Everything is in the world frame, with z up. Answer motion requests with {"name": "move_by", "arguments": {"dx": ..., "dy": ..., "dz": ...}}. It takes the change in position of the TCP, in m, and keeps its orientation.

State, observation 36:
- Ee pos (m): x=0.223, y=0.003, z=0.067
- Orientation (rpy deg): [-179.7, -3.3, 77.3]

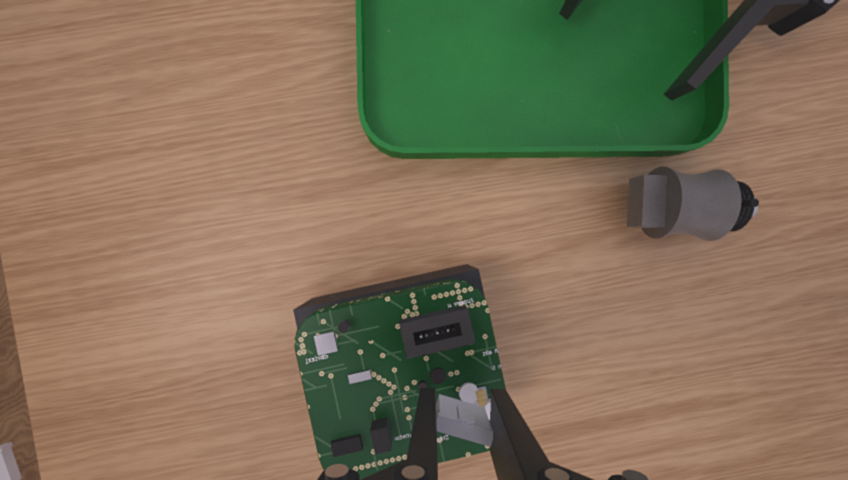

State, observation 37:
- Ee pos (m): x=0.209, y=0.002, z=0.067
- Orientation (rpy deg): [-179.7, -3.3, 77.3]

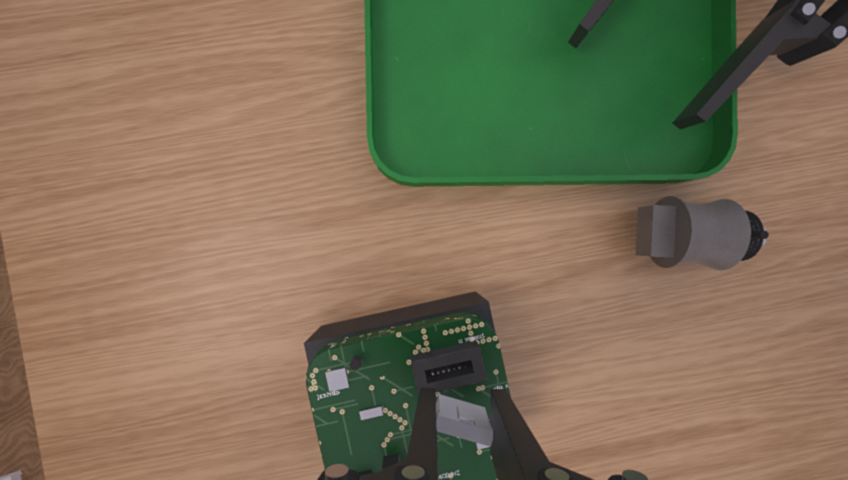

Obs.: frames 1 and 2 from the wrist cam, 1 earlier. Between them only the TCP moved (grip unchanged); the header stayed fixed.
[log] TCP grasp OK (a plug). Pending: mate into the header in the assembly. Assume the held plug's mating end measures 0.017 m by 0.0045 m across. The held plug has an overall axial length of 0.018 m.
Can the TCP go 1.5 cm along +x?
{"name": "move_by", "arguments": {"dx": 0.015, "dy": 0.000, "dz": 0.000}}
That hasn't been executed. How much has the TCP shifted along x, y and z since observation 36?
x=-0.014, y=-0.001, z=0.000
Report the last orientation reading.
[-179.7, -3.3, 77.3]
